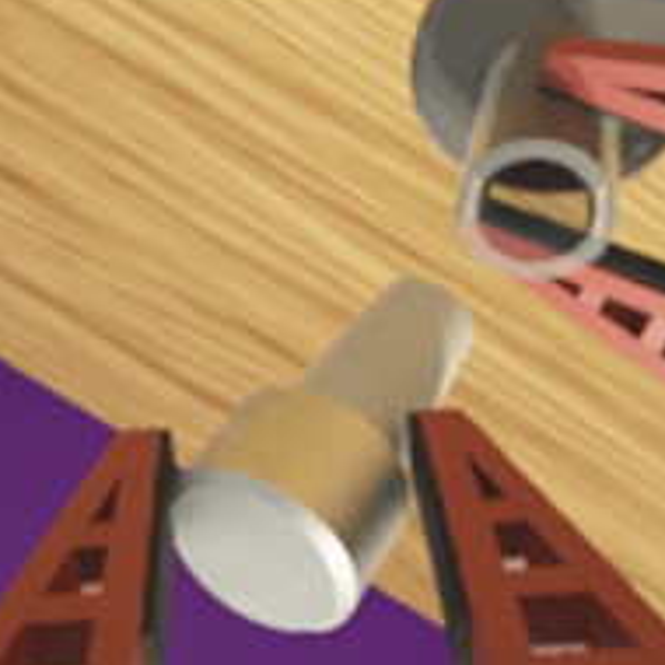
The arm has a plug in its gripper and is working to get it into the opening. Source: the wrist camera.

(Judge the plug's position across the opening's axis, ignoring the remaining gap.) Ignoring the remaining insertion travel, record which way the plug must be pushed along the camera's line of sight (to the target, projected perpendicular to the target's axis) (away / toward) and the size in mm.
Toward, 2.5 mm

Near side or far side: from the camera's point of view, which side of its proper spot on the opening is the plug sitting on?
Far side

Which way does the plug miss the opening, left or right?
left

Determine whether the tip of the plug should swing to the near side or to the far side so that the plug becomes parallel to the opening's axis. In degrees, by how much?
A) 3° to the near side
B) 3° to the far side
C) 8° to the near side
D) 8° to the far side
D

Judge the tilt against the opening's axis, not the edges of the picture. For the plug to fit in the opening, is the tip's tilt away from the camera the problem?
No

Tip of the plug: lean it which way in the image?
Left

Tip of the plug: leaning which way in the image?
Right

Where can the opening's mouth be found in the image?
(534, 211)

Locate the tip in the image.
(424, 320)

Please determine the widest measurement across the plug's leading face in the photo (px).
103

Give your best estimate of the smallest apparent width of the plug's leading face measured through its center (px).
75

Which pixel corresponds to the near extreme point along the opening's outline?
(546, 158)

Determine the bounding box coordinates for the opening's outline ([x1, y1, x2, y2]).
[474, 157, 596, 263]

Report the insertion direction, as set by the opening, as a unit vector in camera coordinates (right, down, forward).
[0.29, -0.53, 0.80]

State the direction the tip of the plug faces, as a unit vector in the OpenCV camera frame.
[0.53, -0.57, 0.63]

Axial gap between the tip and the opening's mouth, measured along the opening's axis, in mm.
23.0 mm

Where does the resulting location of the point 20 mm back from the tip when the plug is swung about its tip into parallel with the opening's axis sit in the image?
(394, 437)

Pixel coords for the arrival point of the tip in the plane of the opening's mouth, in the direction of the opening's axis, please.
(450, 218)
